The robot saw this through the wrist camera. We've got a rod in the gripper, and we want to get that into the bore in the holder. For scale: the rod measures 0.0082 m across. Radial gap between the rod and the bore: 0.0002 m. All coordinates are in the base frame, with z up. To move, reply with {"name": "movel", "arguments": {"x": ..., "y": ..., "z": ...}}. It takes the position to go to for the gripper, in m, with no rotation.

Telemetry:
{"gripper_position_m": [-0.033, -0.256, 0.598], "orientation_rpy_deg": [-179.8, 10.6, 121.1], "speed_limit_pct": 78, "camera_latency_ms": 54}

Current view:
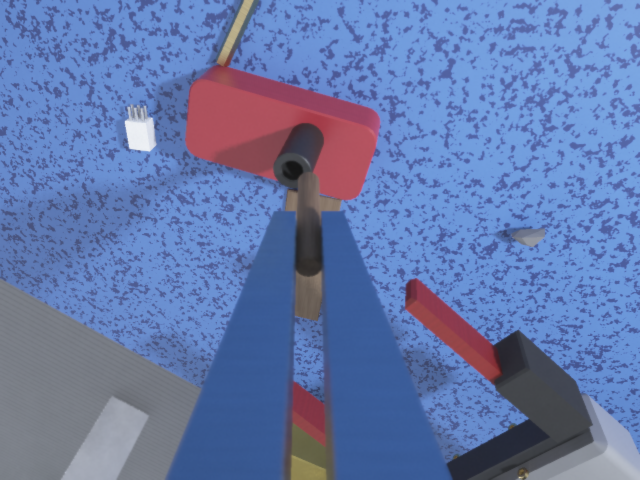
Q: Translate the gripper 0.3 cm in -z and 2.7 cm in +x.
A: {"name": "movel", "arguments": {"x": -0.006, "y": -0.256, "z": 0.595}}

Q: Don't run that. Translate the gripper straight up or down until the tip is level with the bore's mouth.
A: {"name": "movel", "arguments": {"x": -0.033, "y": -0.256, "z": 0.592}}

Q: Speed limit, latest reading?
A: 78%
